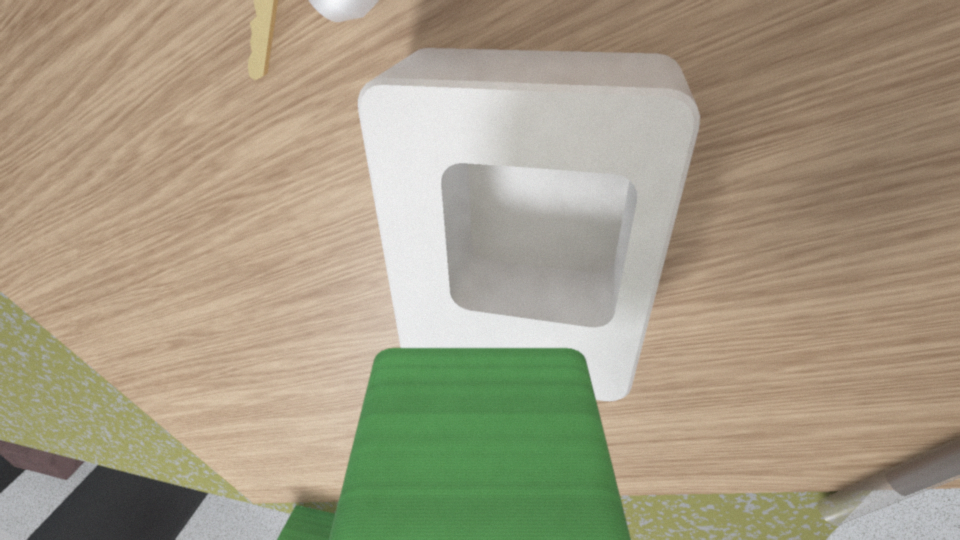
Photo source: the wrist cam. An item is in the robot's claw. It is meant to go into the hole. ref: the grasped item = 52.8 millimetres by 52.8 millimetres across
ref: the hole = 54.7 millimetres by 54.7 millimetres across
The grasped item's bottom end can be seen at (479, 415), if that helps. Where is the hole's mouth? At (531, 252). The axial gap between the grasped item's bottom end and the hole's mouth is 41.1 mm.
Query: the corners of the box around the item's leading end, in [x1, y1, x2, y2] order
[370, 347, 589, 469]
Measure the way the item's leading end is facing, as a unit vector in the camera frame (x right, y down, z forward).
[0.00, -0.59, 0.81]
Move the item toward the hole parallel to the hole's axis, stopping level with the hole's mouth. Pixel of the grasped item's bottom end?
(507, 316)
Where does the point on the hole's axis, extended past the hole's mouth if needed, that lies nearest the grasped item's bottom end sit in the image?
(506, 349)
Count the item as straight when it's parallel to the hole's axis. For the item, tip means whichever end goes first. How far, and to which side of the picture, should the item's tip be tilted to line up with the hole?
13° to the right
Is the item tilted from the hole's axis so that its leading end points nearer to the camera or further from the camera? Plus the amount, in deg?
3° further
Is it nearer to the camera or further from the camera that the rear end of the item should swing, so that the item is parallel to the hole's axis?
further
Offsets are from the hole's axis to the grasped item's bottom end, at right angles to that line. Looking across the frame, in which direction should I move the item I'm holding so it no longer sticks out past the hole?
To the right.
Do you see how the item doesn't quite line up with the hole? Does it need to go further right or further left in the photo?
It needs to go further right.
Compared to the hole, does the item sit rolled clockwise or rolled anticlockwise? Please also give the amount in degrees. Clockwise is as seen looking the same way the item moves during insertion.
1° clockwise
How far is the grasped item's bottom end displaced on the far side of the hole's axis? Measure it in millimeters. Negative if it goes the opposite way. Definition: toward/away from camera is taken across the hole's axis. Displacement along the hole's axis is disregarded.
28
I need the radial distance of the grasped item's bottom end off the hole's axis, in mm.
29
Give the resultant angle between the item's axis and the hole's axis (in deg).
13
